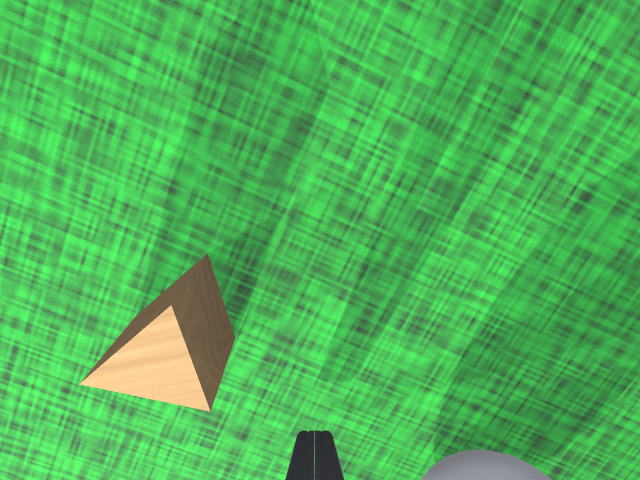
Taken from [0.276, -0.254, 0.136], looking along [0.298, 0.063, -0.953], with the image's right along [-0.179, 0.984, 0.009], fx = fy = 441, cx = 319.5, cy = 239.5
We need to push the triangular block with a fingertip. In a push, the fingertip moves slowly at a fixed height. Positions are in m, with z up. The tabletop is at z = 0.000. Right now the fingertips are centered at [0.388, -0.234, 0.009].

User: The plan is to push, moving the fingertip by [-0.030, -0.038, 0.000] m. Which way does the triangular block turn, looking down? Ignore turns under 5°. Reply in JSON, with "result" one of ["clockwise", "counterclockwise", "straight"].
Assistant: {"result": "straight"}
